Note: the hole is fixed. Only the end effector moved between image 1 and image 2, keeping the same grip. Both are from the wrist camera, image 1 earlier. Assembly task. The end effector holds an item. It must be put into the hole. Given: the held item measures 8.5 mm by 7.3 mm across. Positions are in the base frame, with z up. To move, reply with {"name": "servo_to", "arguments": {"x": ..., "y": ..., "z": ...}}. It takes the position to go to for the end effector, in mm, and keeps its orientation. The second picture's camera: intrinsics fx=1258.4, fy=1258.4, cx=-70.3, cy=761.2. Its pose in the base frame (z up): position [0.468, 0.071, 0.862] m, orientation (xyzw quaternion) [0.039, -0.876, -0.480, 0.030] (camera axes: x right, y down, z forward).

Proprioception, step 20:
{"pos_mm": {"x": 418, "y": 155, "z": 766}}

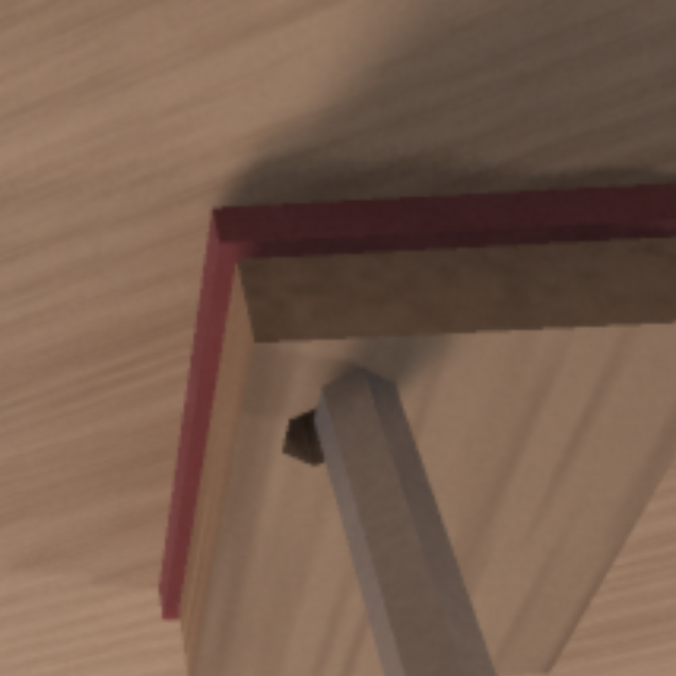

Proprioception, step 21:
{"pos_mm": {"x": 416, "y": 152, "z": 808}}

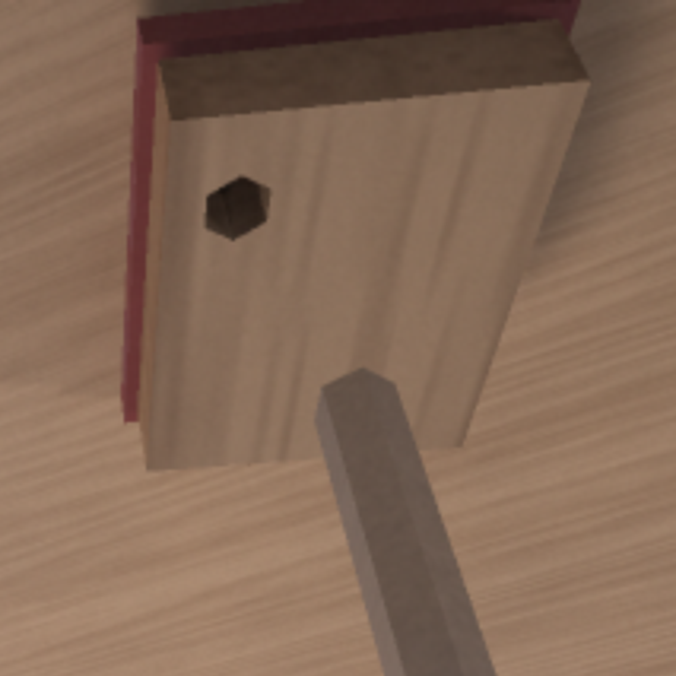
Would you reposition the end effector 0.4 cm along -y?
{"name": "servo_to", "arguments": {"x": 416, "y": 148, "z": 808}}
